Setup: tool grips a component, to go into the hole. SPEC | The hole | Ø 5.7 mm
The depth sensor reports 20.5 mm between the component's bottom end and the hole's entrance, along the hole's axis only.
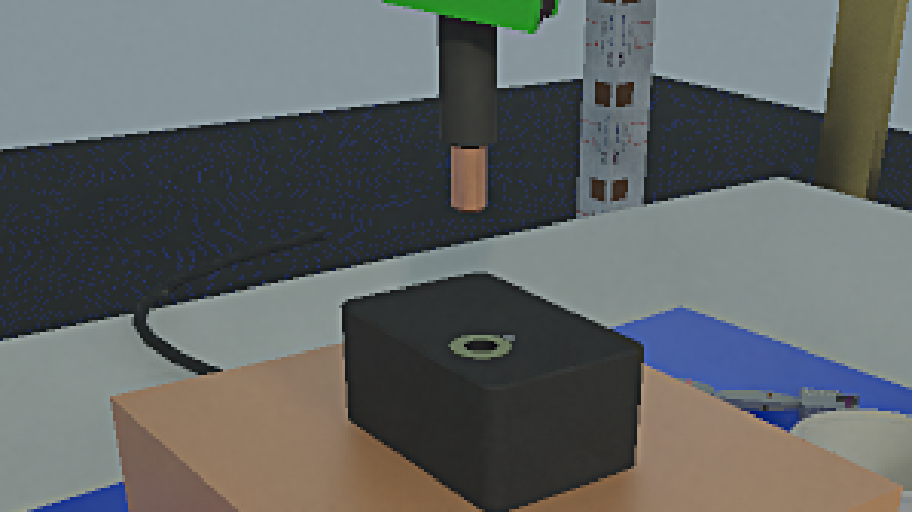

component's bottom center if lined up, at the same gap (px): [481, 222]
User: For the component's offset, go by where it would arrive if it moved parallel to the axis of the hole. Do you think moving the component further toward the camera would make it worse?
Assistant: No
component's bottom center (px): [468, 210]
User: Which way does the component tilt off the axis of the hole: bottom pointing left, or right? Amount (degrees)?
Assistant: 0°
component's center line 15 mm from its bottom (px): [468, 112]
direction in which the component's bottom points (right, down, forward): [-0.03, 0.86, 0.52]
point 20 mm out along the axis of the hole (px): [481, 225]
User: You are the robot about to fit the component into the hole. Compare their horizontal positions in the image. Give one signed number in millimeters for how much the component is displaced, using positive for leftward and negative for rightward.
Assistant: +1.9 mm
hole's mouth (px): [481, 346]
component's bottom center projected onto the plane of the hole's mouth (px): [469, 331]
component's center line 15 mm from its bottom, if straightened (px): [468, 112]
